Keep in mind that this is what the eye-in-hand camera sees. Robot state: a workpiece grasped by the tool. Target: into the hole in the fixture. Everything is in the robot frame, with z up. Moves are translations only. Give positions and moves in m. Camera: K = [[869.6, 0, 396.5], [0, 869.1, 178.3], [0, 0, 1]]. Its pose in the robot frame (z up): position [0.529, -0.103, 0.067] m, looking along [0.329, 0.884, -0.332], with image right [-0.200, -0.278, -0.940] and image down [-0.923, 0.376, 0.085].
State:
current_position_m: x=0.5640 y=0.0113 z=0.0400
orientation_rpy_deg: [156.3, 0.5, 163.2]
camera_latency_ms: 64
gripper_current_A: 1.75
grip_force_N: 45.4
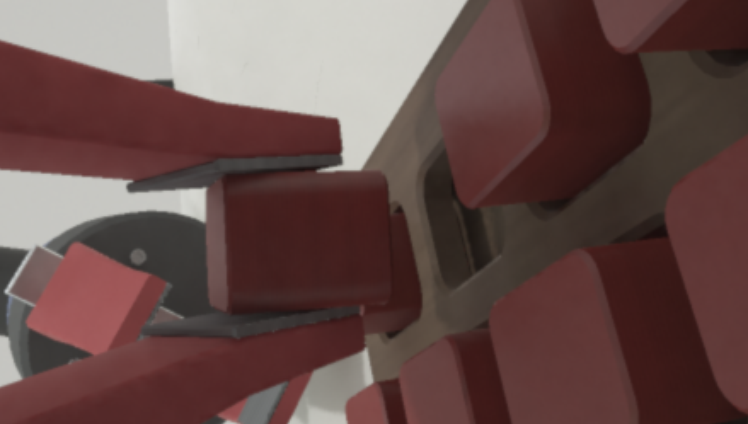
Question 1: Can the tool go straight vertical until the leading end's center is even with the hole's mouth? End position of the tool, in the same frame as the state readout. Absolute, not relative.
x=0.5640 y=0.0113 z=0.0250

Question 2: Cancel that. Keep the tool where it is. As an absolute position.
x=0.5640 y=0.0113 z=0.0400
